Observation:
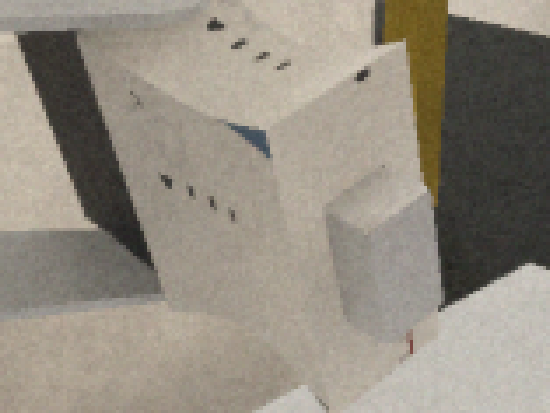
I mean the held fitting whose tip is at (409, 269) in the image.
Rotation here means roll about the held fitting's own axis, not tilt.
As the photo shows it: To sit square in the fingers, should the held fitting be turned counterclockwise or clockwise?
clockwise
